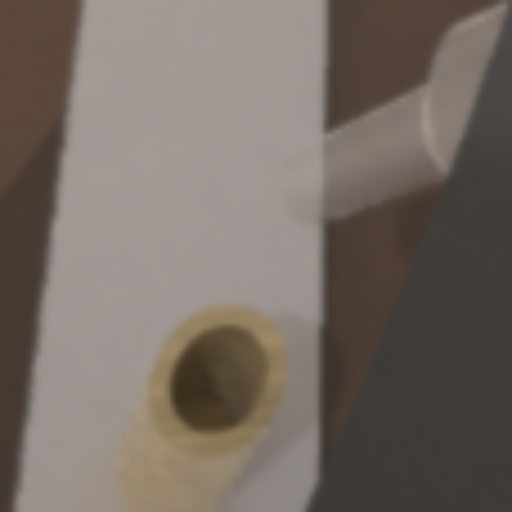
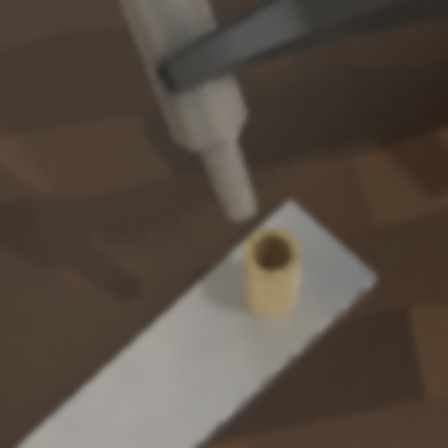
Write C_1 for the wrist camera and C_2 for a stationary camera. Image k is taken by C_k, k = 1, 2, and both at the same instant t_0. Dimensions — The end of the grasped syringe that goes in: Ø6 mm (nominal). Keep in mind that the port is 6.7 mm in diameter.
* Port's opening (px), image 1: [219, 378]
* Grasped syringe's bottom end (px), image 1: [308, 186]
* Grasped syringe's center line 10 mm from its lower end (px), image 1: [419, 138]
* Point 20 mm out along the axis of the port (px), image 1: [280, 256]
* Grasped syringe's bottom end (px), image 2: [242, 211]
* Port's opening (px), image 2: [272, 253]
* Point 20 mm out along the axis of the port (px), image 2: [275, 191]
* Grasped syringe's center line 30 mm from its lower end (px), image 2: [179, 42]
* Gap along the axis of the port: 17.6 mm
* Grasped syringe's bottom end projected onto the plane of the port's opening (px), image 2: [240, 265]
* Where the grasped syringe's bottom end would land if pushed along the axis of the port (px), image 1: [254, 294]
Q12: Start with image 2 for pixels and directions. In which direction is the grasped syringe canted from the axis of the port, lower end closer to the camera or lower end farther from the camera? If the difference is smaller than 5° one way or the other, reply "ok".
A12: Closer
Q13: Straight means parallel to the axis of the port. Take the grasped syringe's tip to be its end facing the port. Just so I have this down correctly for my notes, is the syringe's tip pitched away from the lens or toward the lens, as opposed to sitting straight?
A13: Toward
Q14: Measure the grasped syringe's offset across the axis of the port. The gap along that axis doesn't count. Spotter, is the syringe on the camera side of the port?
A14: Yes
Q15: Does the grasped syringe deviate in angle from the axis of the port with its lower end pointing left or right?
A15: Right
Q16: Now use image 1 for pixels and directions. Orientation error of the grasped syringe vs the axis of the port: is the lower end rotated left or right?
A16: Left
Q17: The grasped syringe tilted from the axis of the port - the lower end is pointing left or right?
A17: Left
